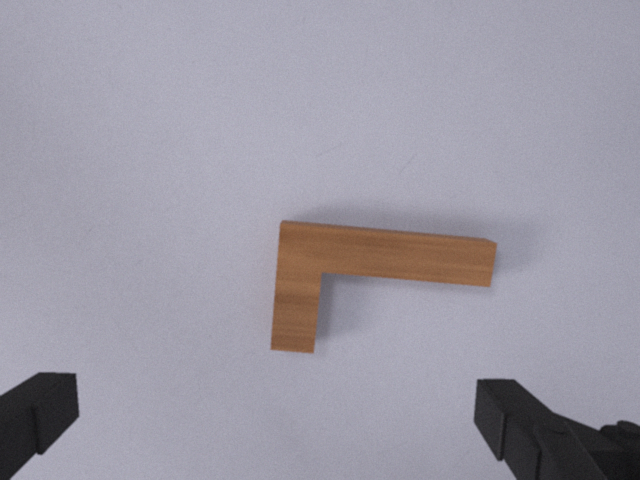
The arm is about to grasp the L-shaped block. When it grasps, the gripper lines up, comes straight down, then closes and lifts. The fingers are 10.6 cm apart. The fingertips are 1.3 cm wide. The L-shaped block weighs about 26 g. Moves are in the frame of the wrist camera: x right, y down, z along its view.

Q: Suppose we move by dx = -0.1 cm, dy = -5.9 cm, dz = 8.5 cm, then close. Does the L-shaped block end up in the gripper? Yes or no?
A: No
